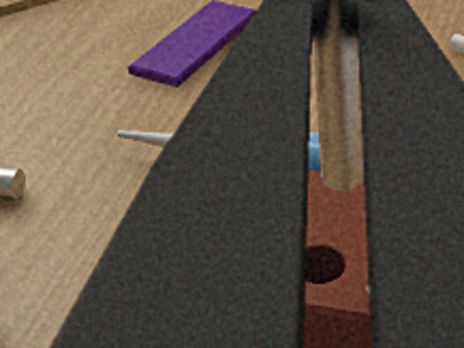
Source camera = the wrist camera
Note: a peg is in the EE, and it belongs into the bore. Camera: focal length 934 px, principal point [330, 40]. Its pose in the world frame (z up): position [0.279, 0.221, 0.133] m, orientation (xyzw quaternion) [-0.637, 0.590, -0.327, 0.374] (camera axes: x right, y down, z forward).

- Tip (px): [342, 177]
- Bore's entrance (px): [319, 263]
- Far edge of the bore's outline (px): [319, 245]
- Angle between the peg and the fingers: 91°
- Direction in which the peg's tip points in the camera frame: [0.05, 0.87, 0.50]
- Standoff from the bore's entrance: 20.7 mm
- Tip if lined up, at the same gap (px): [315, 170]
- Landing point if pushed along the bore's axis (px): [344, 270]

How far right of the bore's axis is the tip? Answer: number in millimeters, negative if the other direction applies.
4.3

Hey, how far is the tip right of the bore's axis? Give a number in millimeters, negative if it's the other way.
4.3

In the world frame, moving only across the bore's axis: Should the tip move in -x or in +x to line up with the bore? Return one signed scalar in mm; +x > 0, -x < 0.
1.5

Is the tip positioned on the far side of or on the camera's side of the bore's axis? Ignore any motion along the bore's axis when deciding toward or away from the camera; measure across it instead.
Camera's side

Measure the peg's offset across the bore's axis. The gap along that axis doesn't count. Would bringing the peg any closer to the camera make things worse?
Yes

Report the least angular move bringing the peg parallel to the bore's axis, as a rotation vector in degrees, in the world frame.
[1, 0, 0]

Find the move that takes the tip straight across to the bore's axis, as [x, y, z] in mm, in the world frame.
[1.5, 4.5, 0.0]

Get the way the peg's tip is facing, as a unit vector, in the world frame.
[-0.01, -0.02, -1.00]

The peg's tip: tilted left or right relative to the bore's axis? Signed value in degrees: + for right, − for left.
1
